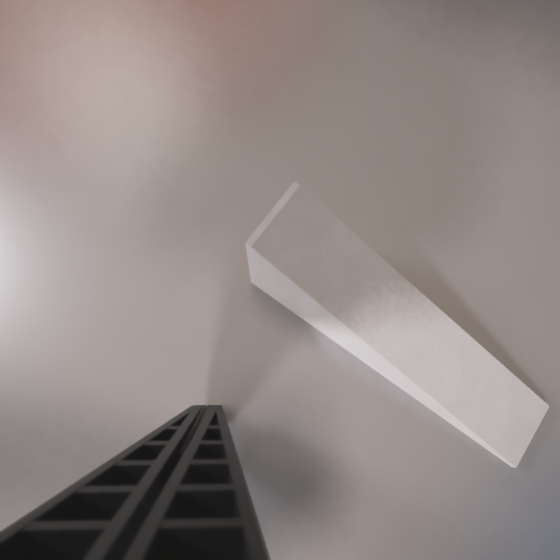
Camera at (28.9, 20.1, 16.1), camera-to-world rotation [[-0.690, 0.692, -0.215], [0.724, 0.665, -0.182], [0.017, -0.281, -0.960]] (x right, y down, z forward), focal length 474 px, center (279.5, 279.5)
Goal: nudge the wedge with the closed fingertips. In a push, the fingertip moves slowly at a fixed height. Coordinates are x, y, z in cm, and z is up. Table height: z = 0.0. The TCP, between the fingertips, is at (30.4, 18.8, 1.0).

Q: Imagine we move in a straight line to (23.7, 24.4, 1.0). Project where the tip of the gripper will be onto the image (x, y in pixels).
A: (487, 393)

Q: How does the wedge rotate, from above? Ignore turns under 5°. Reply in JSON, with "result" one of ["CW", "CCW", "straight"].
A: {"result": "CCW"}

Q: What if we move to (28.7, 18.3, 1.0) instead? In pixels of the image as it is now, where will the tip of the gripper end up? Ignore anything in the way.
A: (235, 374)
